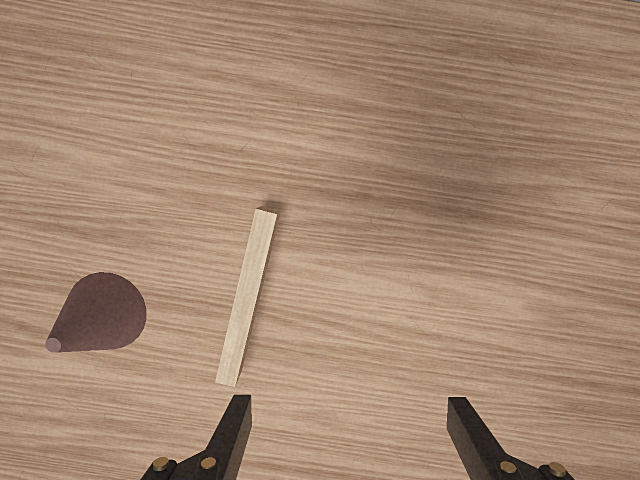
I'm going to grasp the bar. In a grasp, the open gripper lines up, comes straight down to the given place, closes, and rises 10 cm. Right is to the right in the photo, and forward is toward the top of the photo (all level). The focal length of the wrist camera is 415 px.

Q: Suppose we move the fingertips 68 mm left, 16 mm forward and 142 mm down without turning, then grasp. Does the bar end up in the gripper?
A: Yes

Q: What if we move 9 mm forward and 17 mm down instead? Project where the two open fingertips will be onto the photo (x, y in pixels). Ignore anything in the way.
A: (257, 371) and (437, 373)

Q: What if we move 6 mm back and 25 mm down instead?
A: (261, 393) and (431, 395)

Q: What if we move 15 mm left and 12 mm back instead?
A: (218, 436) and (411, 438)

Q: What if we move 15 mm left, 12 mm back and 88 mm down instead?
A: (253, 349) and (383, 350)

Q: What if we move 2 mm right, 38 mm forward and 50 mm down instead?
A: (270, 291) and (427, 292)

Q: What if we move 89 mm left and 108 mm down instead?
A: (150, 320) and (271, 321)
